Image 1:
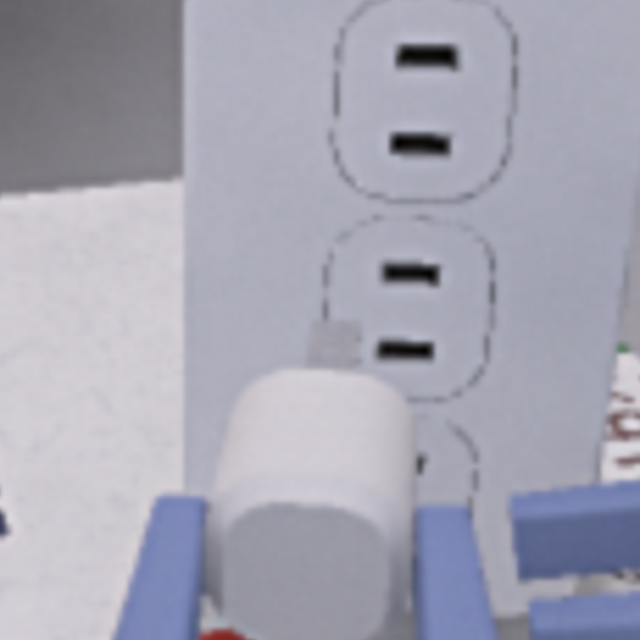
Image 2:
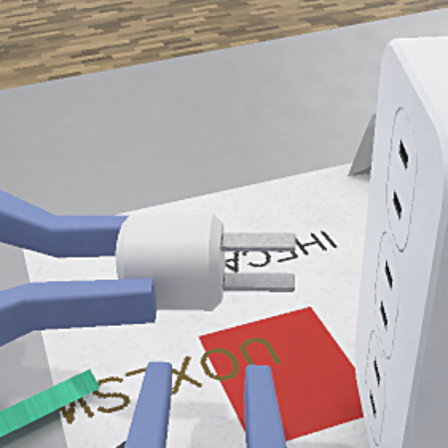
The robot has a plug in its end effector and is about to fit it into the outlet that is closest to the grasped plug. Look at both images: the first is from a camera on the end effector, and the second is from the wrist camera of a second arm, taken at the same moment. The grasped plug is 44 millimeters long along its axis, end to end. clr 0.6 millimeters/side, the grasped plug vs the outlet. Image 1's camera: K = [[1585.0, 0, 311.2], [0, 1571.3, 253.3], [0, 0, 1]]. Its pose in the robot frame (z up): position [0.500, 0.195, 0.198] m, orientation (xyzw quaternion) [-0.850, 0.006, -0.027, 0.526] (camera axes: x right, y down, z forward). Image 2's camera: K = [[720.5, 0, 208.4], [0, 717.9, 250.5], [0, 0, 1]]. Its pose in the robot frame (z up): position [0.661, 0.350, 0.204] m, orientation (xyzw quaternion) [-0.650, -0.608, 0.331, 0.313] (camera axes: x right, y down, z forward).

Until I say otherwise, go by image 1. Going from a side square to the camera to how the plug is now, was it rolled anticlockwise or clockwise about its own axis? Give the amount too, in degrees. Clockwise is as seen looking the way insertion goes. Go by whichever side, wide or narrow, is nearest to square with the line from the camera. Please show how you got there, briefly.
Across its tip, its midline runs from [311, 365] to [359, 368]
Square to the camera, that would run from [311, 363] to [359, 370]
So it's rolled about 5° anticlockwise
Answer: 5 degrees anticlockwise
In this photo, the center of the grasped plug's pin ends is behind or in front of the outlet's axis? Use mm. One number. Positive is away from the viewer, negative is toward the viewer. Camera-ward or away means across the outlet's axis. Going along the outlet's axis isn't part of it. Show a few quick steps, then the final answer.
Image 1: tip at [335, 366], outlet at [408, 312]
Image 2: tip at [295, 262], outlet at [386, 295]
Let g be the gap along the axis, d the offset away from image 1's camera, and s the offset to the right in image 1
s ≈ -10.1 mm
In image 1 it looks 6.4 mm out along the axis: 0.48 g + 0.88 d + 0.04 s = 6.4
In image 2 it looks 22.2 mm out along the axis: 0.98 g + 0.11 d - 0.16 s = 22.2
Solving: g = 21.4 mm, d = -4.0 mm
Answer: -4.0
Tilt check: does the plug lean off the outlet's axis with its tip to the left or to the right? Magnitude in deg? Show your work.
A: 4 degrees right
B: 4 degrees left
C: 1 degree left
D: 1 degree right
Tip at [335, 366]
30 mm back along its center line: [316, 498]
If it were straight, that would be at [333, 500]
The difference has a component of 17.2 px to the left
At about 8.81 px/mm, that's 17.2 / 8.81 = 2.0 mm
Its rear end leans asin(2.0 / 30) = 4° that way, so its tip points to the right
Answer: A
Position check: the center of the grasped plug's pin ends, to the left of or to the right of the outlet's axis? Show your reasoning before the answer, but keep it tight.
Tip at [335, 366], outlet at [408, 312]
Gap along the axis ≈ 21.4 mm
Pushed straight in, it lands at [336, 291]
Its miss has a component of 70.7 px to the left
Scale that way ≈ 7.0 px/mm
Offset = 70.7 / 7.0 = 10.1 mm
Answer: Left
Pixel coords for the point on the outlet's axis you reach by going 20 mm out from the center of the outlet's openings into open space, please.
[413, 384]
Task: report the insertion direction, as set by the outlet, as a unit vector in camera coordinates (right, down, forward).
[0.02, -0.44, 0.90]
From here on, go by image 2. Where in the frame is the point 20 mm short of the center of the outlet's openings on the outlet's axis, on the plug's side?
[304, 297]
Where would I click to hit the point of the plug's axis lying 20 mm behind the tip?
[217, 262]
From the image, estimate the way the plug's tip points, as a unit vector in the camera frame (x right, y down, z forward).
[1.00, 0.01, -0.10]
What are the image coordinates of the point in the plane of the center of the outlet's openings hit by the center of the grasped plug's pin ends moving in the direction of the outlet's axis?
[379, 260]
